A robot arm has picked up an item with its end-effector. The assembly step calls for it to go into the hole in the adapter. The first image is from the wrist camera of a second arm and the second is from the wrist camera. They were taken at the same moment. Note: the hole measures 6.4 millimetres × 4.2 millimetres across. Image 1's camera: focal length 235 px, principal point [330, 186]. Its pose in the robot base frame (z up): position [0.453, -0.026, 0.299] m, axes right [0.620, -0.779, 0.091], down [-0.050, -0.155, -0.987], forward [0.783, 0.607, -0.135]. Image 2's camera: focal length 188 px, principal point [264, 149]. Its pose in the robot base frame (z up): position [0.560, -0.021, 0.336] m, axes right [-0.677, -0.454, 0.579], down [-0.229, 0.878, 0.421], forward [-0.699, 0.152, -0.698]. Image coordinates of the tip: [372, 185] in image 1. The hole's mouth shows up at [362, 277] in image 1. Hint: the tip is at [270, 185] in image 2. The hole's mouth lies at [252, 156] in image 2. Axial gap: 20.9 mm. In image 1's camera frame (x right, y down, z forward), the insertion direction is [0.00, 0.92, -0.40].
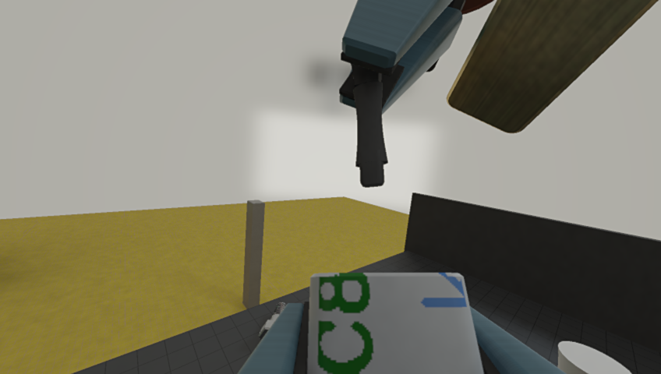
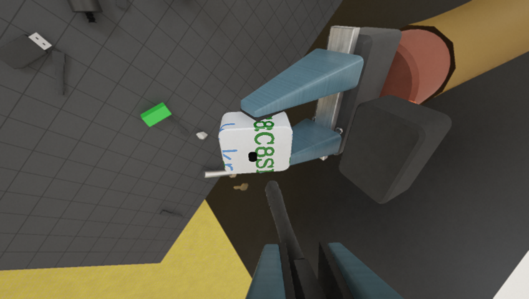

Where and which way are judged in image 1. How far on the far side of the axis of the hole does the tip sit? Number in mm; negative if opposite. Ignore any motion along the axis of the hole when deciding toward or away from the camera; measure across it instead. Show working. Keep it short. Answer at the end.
Image 1: tip at [372, 185], hole at [362, 277]
Image 2: tip at [270, 185], hole at [252, 156]
Let g be the gap along the axis, d the offset away from image 1's camera, and s the offset to the right in image 1
s ≈ 3.9 mm
In image 1 it looks 21.1 mm out along the axis: 1.0 g - 0.04 d = 21.1
In image 2 it looks 6.4 mm across the axis (right is positive): -0.99 d + 0.14 s = 6.4
Solving: g = 20.9 mm, d = -5.9 mm
=> -5.9
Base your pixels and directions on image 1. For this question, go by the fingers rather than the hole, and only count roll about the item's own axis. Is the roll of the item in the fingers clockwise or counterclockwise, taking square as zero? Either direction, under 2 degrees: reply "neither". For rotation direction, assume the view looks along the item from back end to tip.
Clockwise
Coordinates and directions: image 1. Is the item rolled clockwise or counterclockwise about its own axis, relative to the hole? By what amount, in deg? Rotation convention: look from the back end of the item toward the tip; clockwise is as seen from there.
21 degrees clockwise
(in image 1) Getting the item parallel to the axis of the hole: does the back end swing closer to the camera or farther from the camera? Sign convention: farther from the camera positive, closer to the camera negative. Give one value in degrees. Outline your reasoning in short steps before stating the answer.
Tip at [372, 185]
30 mm back along its center line: [367, 83]
If it were straight, that would be at [365, 92]
The difference has a component of 10.3 px closer to the camera
At about 2.68 px/mm, that's 10.3 / 2.68 = 3.8 mm
Its back end leans asin(3.8 / 30) = 7° that way, so its tip points farther from the camera
=> +7
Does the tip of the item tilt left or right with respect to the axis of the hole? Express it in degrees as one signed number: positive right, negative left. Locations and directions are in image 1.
-1
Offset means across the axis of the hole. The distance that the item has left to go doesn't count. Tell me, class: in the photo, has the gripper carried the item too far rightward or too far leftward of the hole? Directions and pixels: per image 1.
It has carried it too far rightward.
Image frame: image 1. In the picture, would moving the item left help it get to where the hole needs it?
Yes
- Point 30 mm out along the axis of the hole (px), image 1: [356, 165]
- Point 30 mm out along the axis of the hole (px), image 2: [255, 211]
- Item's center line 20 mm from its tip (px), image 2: [286, 234]
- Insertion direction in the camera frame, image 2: [-0.08, -0.61, 0.79]
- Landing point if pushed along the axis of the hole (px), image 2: [266, 151]
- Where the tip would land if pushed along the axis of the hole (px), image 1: [379, 276]
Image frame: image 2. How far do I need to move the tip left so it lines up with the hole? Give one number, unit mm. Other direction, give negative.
+6.5
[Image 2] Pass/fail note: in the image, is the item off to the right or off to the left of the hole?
Off to the right
